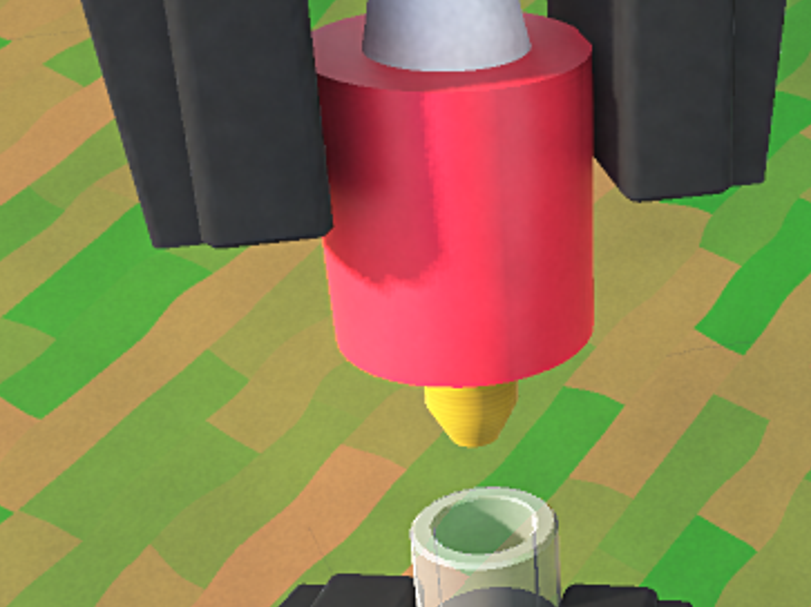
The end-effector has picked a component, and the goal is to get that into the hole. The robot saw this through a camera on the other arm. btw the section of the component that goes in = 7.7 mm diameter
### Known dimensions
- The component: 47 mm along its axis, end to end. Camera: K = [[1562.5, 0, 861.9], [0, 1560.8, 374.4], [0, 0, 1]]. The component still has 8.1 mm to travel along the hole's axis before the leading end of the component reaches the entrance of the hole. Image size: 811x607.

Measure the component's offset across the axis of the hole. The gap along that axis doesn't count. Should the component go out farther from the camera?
No
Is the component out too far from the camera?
Yes
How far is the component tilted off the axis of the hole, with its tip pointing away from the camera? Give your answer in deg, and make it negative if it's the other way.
0
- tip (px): (475, 434)
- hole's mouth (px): (484, 523)
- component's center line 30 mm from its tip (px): (451, 100)
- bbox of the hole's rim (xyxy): [433, 496, 535, 552]
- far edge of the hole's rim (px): (482, 496)
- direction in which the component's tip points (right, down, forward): [-0.06, 0.88, 0.48]
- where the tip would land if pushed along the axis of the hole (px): (480, 513)
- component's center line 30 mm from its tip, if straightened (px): (451, 100)
